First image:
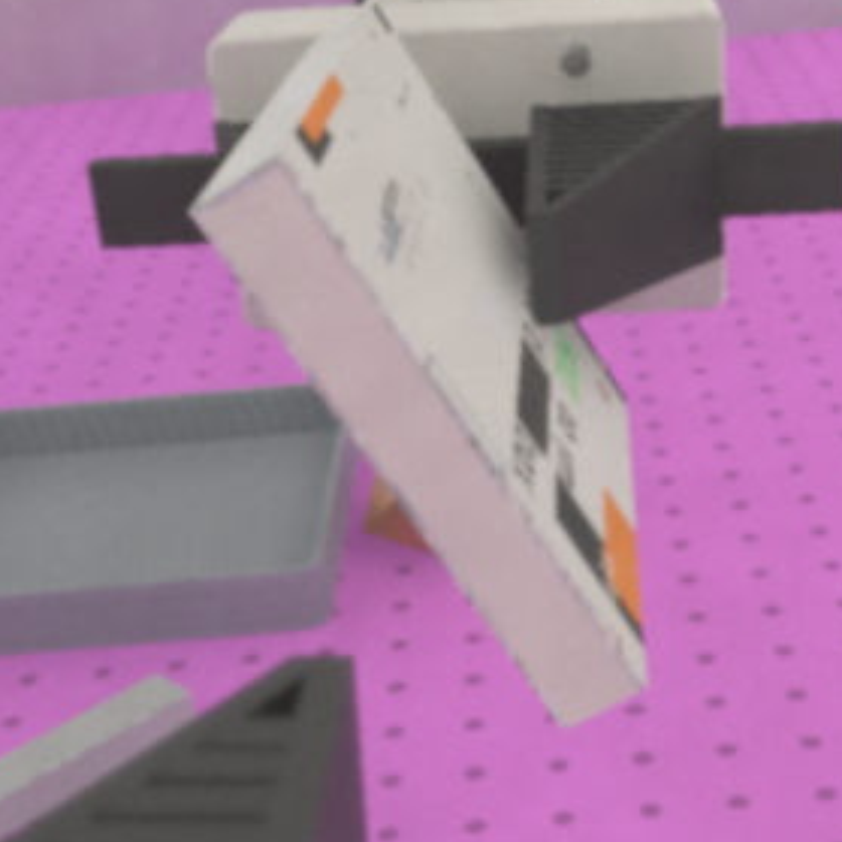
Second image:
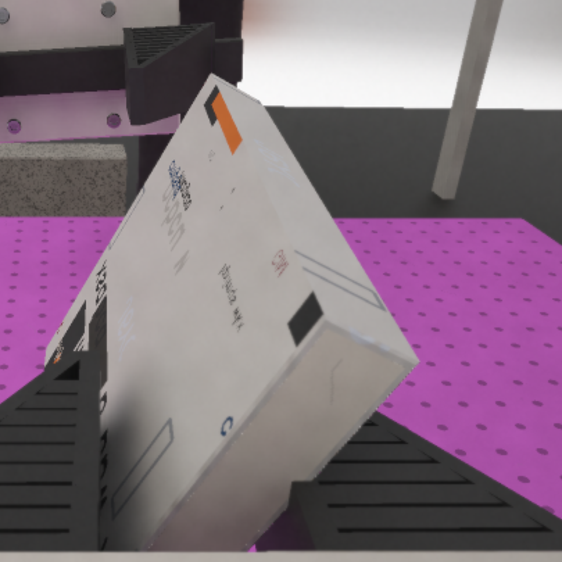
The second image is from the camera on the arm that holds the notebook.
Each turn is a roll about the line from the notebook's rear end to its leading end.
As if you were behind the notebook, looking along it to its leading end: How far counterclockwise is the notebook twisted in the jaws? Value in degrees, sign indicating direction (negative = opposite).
-29

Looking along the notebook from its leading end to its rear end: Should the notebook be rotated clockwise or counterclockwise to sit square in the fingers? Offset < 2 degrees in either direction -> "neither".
Clockwise

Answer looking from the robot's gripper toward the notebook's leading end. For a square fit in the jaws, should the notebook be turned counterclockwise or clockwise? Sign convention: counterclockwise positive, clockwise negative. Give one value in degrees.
29

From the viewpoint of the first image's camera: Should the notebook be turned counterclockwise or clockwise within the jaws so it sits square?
Clockwise
